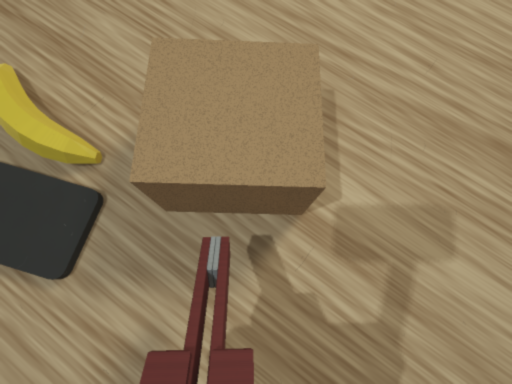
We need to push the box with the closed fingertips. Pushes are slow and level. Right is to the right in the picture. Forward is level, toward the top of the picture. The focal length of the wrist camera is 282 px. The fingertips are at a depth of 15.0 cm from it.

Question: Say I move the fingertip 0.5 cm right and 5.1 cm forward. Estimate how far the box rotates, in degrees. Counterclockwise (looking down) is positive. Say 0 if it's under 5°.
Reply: 0

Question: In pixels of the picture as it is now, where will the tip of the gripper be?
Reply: [229, 156]
